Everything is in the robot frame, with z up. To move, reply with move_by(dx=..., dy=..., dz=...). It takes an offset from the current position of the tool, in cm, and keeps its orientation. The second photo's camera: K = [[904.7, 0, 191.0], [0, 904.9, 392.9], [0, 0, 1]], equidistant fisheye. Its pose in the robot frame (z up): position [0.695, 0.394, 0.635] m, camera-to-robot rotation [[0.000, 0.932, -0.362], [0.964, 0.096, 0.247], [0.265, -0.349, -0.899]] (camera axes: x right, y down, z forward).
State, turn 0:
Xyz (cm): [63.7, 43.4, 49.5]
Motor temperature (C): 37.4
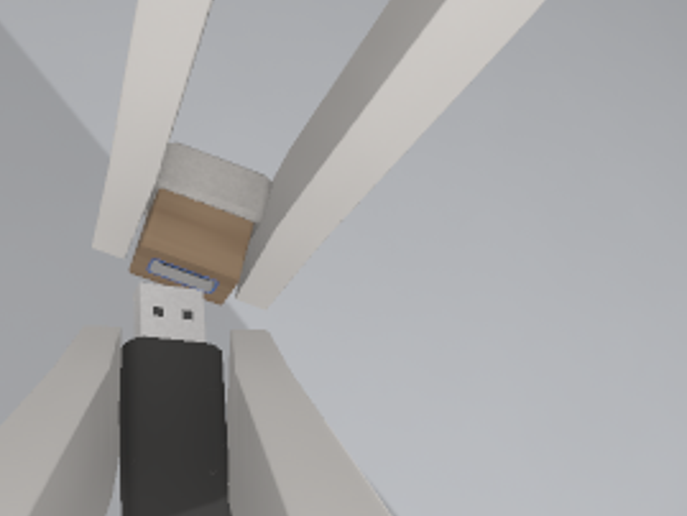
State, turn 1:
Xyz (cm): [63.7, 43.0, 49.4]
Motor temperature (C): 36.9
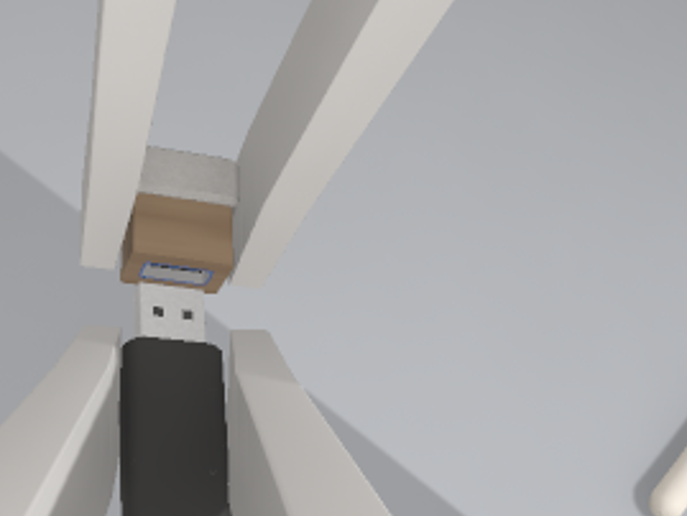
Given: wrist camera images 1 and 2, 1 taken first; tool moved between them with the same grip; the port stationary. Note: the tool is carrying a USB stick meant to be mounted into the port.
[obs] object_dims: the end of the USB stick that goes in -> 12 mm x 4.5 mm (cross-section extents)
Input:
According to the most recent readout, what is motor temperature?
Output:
36.9 C
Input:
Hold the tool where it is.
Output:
move_by(dx=0.0, dy=0.0, dz=0.0)
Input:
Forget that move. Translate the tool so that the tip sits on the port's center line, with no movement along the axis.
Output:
move_by(dx=0.0, dy=0.2, dz=-0.2)
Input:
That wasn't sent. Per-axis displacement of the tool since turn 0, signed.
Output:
[0.0, -0.4, -0.1]
